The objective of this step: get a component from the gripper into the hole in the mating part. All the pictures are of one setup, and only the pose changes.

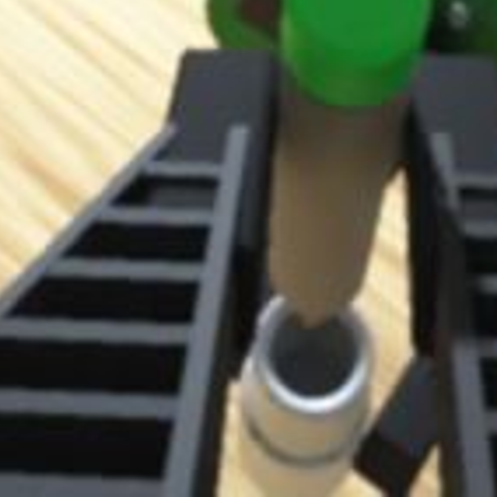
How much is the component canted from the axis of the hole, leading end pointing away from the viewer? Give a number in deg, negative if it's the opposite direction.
+3.0

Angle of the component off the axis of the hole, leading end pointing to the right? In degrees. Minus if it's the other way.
+0.4
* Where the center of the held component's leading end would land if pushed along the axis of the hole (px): (307, 340)
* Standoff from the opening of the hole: 7.8 mm

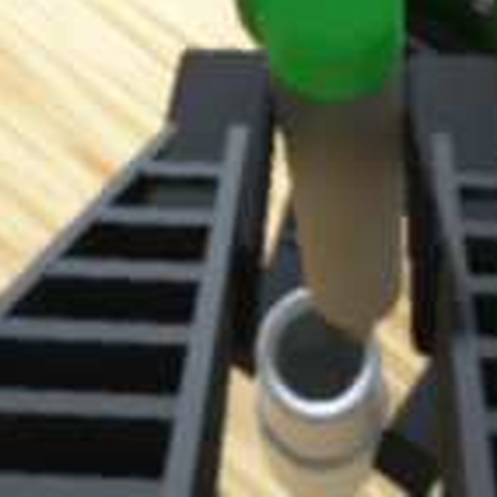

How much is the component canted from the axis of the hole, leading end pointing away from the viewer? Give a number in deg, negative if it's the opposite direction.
+0.1

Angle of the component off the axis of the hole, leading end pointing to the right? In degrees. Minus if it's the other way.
+2.3
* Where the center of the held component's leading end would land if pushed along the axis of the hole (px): (361, 350)
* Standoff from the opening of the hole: 5.2 mm

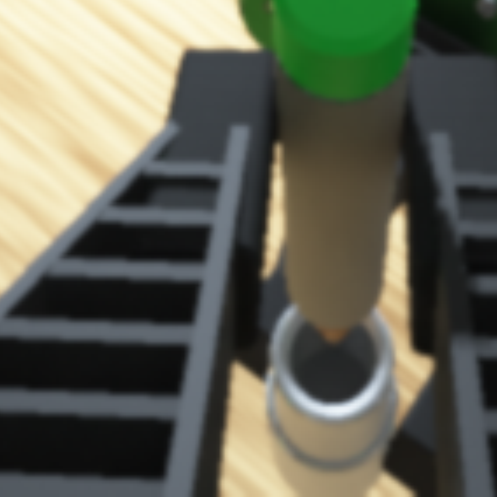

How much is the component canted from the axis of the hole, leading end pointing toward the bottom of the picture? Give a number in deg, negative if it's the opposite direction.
0.0

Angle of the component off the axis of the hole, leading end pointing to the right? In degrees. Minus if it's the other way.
0.0
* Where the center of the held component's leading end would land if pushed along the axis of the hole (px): (333, 354)

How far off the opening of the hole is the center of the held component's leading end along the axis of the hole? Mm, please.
Unclear when looking along the axis: probably 0 to 11 mm. A look from the side would settle it.

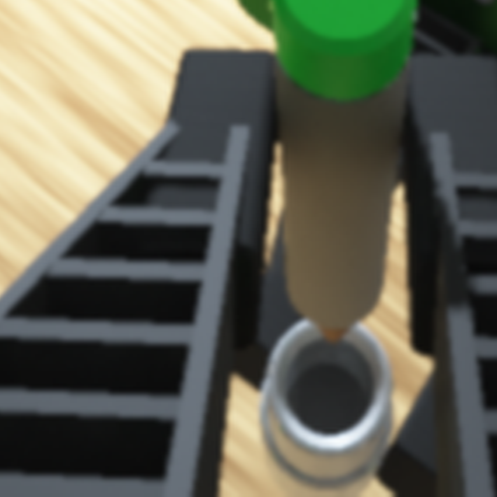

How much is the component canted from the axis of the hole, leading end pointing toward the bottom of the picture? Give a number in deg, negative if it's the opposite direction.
+4.4

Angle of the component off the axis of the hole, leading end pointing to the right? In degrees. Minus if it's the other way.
+1.0
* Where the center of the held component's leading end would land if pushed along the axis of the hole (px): (332, 349)

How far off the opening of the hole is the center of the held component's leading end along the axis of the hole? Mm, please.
Unclear when looking along the axis: probably 0 to 10 mm. A look from the side would settle it.

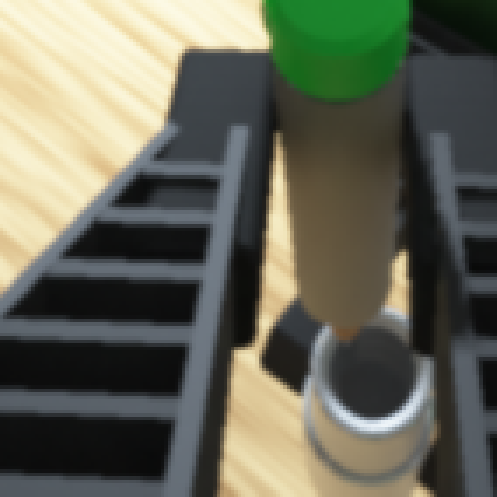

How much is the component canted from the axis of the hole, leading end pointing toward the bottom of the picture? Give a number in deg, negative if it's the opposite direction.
-0.1

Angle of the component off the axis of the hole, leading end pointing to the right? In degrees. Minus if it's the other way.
+1.3
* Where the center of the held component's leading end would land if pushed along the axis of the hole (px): (344, 358)

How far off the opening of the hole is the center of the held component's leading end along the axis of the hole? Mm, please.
Unclear when looking along the axis: probably 0 to 14 mm. A look from the side would settle it.

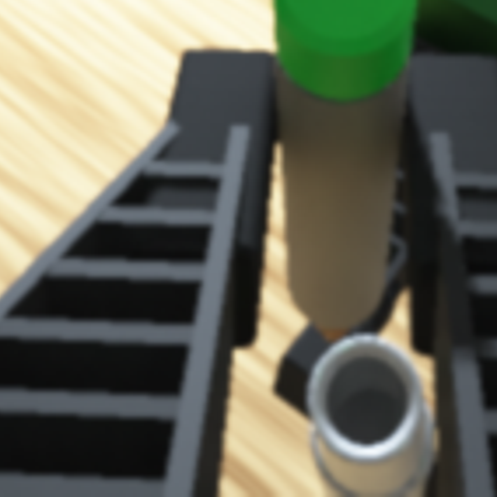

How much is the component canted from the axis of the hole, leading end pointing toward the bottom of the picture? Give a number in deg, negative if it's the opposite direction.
0.0

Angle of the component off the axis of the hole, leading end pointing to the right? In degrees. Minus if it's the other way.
-3.9
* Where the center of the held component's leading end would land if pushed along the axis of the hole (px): (343, 391)

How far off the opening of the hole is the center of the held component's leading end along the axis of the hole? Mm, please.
Unclear when looking along the axis: probably 7 to 31 mm. A look from the side would settle it.

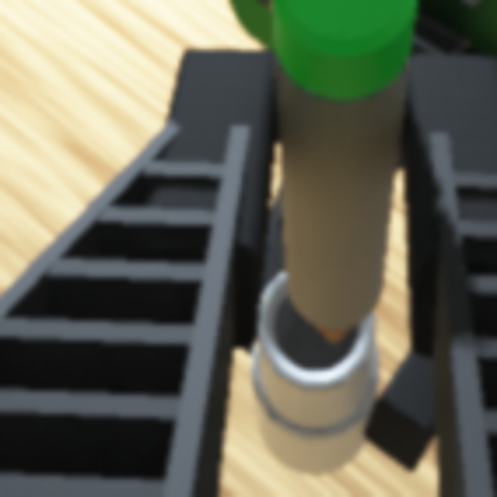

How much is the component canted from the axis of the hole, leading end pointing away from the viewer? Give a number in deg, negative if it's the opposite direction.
+0.1

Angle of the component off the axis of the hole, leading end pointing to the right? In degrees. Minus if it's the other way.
+0.4
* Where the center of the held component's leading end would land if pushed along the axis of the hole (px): (332, 363)
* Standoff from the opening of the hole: 11.0 mm

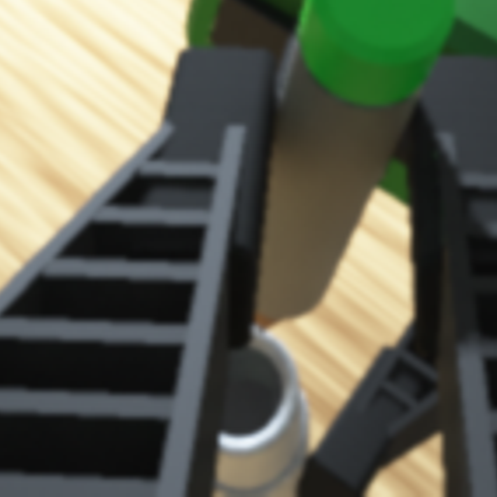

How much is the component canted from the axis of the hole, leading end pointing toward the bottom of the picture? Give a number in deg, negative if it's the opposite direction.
-1.2

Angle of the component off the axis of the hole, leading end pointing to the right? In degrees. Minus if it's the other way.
-7.8
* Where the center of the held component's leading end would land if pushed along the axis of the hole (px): (265, 371)

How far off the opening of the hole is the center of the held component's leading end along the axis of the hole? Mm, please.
Unclear when looking along the axis: probably 2 to 26 mm. A look from the side would settle it.
